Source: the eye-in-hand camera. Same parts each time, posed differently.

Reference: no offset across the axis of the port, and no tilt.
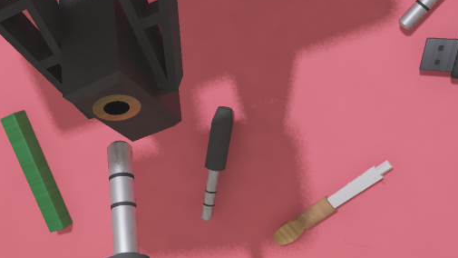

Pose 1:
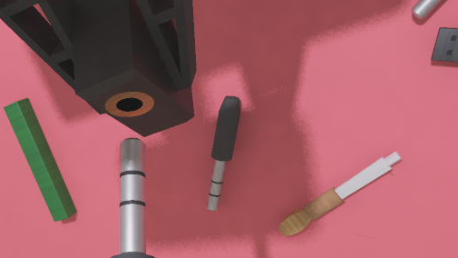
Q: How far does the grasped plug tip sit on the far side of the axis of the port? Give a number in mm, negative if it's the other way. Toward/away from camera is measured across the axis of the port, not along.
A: 0.0
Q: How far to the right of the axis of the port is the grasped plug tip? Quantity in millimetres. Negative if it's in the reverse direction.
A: 0.0
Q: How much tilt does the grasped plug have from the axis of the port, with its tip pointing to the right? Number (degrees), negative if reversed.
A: 4
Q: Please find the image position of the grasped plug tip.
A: (132, 141)

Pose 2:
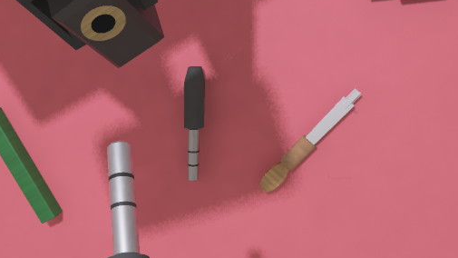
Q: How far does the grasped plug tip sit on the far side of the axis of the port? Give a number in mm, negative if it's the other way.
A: 1.2
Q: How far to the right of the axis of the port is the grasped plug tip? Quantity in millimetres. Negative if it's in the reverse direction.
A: -3.8
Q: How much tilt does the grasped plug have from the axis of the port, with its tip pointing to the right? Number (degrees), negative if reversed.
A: 9
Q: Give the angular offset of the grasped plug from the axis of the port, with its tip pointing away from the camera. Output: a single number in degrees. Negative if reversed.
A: -2
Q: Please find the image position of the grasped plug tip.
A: (119, 144)

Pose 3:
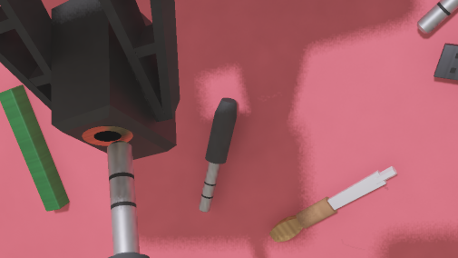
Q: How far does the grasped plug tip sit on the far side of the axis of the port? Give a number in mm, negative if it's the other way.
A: 3.1
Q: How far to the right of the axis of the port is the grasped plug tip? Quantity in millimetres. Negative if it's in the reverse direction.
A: 2.9
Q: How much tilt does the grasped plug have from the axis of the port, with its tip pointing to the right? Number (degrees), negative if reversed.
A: -2
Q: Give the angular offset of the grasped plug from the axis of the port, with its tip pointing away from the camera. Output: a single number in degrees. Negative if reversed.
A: 6
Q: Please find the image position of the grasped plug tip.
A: (119, 144)

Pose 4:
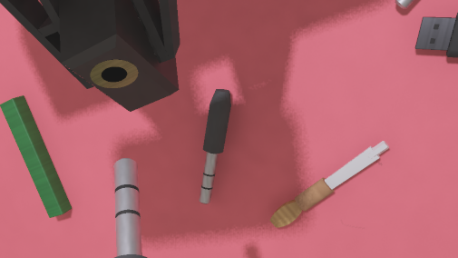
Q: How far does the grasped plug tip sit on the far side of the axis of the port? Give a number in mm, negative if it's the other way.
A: 9.6
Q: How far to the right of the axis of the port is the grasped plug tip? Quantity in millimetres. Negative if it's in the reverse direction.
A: 1.4
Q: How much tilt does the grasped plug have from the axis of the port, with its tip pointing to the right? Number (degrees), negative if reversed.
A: 2
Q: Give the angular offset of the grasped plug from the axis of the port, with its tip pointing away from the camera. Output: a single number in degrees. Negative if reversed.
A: 11
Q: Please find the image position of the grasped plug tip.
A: (125, 162)

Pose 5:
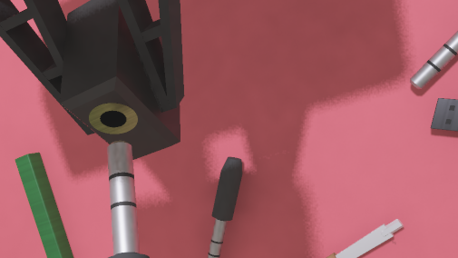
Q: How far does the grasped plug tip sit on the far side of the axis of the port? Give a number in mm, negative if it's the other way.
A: 1.2
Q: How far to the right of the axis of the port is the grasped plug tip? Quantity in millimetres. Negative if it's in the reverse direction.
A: 1.7
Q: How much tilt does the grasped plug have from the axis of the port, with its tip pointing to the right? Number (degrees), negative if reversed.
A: -5
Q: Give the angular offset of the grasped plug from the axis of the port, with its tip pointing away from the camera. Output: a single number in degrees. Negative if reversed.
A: -8
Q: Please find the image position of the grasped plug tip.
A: (119, 144)

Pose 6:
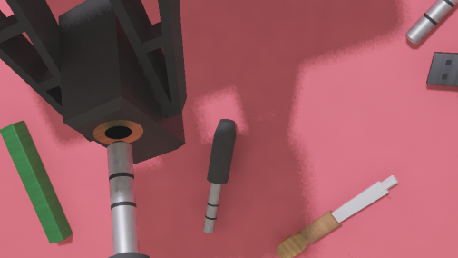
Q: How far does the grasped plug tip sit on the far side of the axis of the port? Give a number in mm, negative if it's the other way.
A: 2.1
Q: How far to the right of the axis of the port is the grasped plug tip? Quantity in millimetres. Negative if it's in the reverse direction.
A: 0.0
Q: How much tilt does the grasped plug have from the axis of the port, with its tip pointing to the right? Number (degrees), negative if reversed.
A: 0
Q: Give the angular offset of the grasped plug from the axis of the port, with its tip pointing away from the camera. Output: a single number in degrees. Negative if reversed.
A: 0
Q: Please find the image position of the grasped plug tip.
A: (119, 144)

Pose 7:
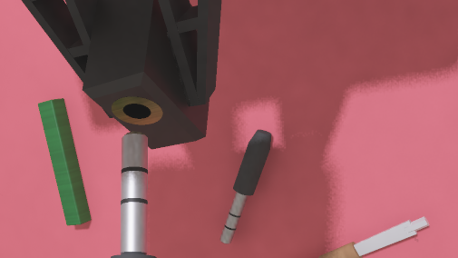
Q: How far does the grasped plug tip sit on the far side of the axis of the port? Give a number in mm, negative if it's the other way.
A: 1.5
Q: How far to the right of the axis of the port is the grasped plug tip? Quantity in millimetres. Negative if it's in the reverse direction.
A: 0.3
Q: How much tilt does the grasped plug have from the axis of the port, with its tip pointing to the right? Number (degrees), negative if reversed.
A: -7
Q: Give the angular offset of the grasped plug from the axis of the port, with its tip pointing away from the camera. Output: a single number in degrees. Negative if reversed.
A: -7
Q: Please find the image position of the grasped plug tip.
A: (134, 134)
